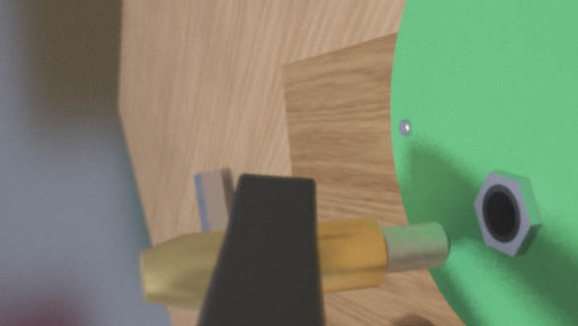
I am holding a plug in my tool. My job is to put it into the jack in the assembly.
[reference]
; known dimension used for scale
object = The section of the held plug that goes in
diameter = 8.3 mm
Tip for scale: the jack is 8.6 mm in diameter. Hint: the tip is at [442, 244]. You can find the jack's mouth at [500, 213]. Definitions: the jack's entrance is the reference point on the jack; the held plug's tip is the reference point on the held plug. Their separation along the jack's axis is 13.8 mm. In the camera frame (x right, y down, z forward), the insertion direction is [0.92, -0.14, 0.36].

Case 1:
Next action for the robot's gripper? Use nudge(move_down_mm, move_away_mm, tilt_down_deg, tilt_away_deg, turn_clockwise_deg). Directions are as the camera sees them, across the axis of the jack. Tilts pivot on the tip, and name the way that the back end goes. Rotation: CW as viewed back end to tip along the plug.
nudge(-3.7, 0.0, 3, -4, 0)

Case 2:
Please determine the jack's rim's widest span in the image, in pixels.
46

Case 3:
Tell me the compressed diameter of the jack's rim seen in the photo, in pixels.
28

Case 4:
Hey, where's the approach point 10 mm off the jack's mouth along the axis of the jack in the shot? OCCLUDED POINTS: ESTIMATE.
[456, 221]

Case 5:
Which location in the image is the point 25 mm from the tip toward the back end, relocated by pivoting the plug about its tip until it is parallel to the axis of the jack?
[317, 266]

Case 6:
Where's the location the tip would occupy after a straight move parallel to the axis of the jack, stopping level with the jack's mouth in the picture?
[504, 232]
